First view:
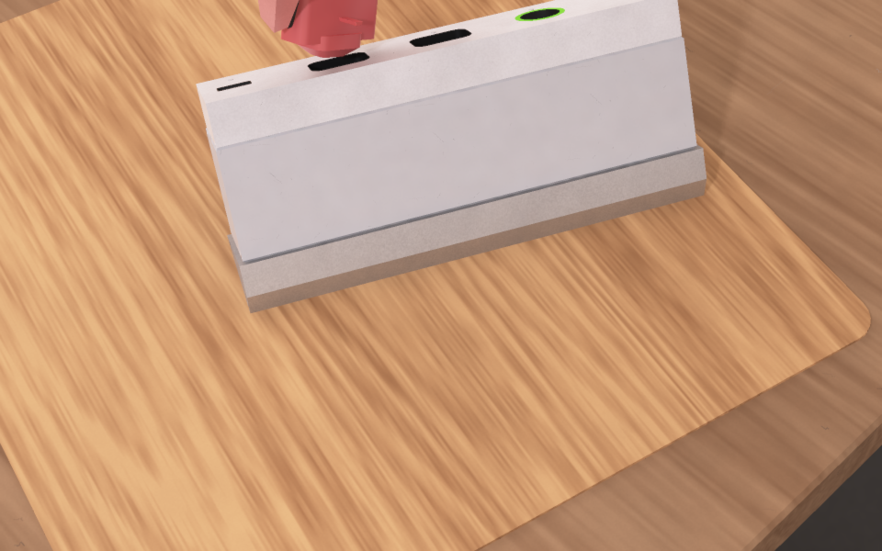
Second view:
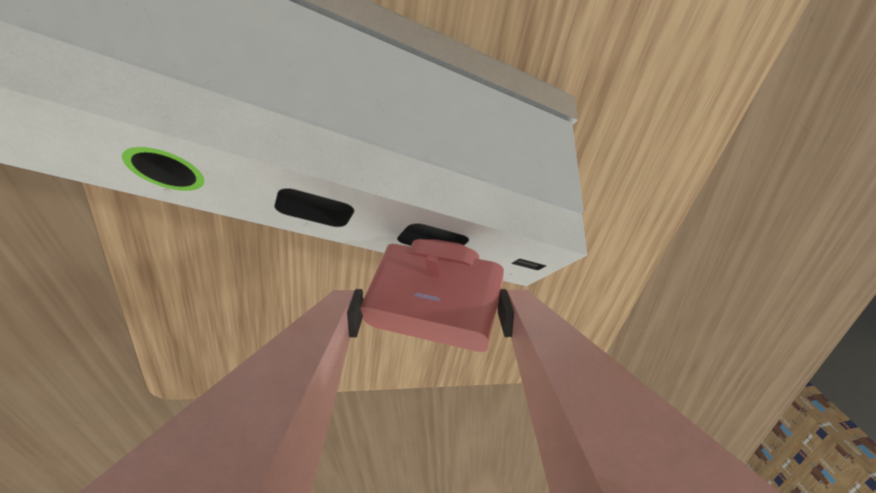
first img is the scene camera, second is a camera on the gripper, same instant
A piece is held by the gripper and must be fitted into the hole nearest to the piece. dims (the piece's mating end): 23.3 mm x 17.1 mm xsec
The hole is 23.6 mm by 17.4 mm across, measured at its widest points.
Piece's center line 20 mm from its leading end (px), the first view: (331, 3)
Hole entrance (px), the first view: (338, 61)
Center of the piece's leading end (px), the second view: (449, 249)

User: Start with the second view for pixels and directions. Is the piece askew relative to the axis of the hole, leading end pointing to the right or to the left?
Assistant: Right

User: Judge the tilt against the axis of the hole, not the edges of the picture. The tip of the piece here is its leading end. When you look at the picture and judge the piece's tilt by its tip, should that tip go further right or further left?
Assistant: The tip should go further left.
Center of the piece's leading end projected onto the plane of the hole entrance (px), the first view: (329, 66)
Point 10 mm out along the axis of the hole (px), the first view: (333, 36)

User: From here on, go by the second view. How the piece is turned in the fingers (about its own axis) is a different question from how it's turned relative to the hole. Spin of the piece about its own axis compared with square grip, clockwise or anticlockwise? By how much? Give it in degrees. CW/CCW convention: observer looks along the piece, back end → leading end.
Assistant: Anticlockwise, 6°

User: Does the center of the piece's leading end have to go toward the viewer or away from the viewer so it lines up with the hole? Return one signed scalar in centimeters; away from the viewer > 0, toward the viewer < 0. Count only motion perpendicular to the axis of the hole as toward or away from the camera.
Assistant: 0.20
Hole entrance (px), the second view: (432, 239)
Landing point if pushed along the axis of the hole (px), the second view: (449, 237)

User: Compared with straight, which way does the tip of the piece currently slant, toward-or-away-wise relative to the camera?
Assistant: Away from the camera

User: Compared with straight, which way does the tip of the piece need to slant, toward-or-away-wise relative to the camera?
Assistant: Toward the camera

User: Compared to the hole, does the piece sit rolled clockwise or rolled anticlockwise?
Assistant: Anticlockwise

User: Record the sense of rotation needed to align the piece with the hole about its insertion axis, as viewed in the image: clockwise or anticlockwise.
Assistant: clockwise
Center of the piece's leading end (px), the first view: (327, 54)
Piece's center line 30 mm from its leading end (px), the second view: (423, 326)
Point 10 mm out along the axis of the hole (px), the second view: (431, 265)

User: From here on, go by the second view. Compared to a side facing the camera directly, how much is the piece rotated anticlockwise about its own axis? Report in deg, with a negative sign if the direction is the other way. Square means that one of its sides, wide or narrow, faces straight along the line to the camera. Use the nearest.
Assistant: 14
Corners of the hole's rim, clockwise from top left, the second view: (411, 220), (474, 237), (451, 255), (393, 241)

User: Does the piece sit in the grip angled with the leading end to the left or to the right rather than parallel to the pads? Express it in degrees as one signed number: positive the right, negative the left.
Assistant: 17
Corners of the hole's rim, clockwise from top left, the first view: (305, 64), (363, 50), (372, 58), (312, 72)
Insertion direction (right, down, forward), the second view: [0.04, -0.90, 0.44]
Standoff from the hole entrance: 0.46 cm

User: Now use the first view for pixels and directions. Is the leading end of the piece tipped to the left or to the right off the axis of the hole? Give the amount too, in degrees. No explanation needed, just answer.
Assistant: Left, 16°

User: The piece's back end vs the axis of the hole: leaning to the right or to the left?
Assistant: Right
